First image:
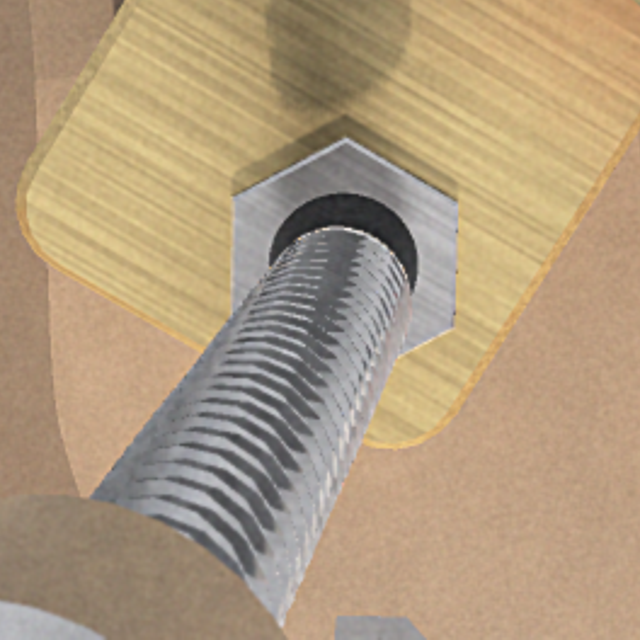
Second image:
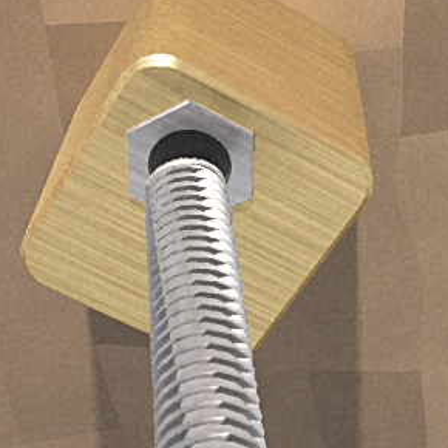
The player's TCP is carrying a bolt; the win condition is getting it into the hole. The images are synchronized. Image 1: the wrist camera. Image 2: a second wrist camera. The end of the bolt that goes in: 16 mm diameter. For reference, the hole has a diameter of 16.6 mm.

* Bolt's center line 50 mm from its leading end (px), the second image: (205, 395)
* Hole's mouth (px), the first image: (343, 265)

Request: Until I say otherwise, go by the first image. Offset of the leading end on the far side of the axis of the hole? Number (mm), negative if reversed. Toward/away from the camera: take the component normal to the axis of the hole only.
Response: 0.0

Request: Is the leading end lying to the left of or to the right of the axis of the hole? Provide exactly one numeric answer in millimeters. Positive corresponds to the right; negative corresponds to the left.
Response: 0.0

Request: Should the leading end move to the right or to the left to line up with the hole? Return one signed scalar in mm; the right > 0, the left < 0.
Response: 0.0
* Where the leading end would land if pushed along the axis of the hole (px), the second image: (189, 166)
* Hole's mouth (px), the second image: (189, 166)
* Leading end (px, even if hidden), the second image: (185, 189)

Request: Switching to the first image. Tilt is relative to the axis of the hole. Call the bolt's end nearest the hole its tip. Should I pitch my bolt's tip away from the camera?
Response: No.

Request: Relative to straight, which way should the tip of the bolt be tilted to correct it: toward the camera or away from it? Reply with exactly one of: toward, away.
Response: toward
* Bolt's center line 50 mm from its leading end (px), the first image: (215, 510)

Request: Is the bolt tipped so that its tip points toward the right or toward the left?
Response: Its tip points toward the right.

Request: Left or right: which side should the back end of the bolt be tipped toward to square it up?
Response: Right
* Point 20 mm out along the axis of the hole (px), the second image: (180, 222)
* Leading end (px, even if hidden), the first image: (340, 298)
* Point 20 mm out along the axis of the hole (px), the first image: (334, 348)
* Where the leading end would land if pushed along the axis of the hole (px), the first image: (343, 265)

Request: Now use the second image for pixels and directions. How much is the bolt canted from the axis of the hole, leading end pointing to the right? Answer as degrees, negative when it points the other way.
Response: -9

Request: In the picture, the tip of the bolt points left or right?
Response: left
